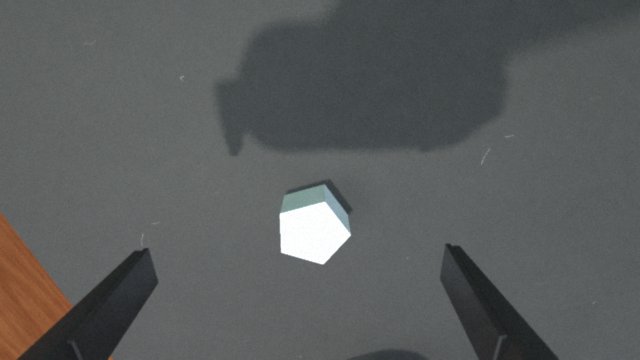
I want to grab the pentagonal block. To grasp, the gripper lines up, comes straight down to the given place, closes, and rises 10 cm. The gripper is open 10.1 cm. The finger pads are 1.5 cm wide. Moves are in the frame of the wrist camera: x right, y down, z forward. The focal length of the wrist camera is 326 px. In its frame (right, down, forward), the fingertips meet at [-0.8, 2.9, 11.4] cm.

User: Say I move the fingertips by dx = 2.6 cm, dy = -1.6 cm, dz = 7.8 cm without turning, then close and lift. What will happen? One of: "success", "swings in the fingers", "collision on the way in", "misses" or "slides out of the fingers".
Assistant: success
